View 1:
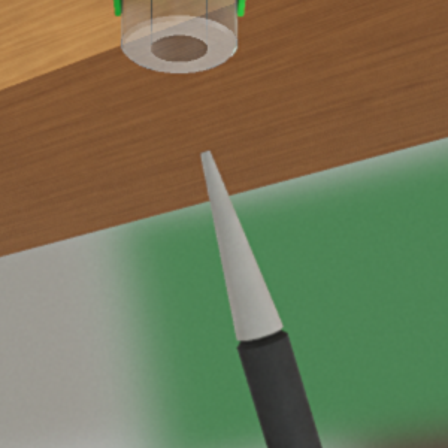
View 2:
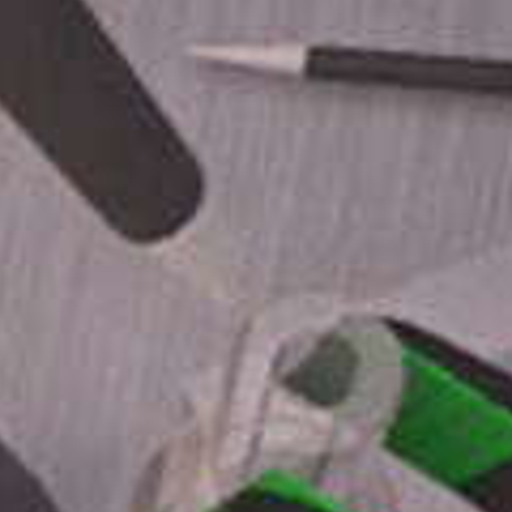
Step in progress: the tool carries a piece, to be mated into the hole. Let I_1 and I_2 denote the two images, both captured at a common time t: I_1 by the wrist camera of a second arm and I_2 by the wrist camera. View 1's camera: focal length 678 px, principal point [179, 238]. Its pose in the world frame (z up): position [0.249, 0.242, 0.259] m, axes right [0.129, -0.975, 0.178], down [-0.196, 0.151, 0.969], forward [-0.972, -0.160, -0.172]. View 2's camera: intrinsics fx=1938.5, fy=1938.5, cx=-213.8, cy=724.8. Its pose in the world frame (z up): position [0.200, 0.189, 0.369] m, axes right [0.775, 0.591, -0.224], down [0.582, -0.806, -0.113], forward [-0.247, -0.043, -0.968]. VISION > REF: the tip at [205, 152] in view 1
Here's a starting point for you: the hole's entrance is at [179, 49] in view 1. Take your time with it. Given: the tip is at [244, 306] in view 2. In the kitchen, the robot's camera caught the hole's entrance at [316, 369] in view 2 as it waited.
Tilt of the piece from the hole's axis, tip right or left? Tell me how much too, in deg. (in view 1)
17° left
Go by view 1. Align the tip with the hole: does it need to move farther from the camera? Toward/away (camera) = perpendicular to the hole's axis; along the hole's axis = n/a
No
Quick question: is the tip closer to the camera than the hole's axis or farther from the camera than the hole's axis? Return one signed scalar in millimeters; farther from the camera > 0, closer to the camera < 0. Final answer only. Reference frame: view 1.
5.6
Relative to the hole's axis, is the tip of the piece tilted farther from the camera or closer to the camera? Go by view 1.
Closer
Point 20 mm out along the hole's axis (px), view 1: [179, 224]
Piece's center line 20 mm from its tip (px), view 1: [254, 316]
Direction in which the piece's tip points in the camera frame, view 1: [-0.29, -0.96, -0.03]
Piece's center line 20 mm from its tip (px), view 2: [166, 209]
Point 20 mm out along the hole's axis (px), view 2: [363, 233]
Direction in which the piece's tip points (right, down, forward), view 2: [0.44, 0.10, 0.89]
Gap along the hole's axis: 10.1 mm
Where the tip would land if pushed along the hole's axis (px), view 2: [229, 369]
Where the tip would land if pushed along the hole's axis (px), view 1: [204, 71]
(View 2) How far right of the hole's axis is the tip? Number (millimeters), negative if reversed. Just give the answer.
-6.1
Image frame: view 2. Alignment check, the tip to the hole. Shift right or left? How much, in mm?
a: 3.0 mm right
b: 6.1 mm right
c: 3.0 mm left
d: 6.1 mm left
b
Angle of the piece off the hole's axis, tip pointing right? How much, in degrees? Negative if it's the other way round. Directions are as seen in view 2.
16
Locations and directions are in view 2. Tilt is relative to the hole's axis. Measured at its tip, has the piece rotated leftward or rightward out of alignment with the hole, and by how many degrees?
Rightward, 16°
